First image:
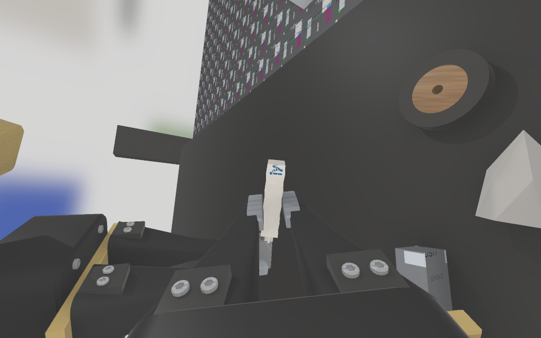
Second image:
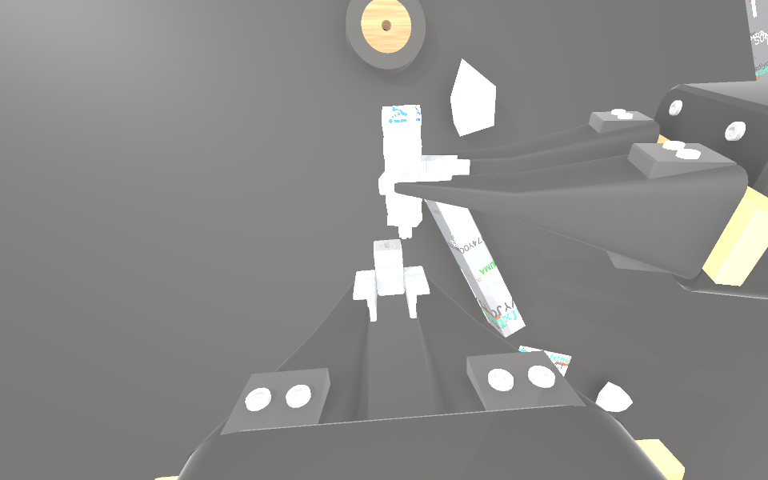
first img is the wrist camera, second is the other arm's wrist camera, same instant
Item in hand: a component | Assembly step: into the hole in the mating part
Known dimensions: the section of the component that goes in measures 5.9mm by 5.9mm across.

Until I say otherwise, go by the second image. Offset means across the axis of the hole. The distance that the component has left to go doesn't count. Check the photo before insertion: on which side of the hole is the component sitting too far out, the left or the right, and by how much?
The right, 9 mm
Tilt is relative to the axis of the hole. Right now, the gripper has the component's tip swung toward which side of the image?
Left
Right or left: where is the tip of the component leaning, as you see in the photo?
left
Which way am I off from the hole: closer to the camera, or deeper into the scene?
Deeper into the scene.
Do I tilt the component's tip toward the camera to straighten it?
No.
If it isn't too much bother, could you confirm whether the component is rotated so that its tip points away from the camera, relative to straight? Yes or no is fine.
No
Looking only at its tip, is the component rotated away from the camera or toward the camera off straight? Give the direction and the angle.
Toward the camera, 1.8°
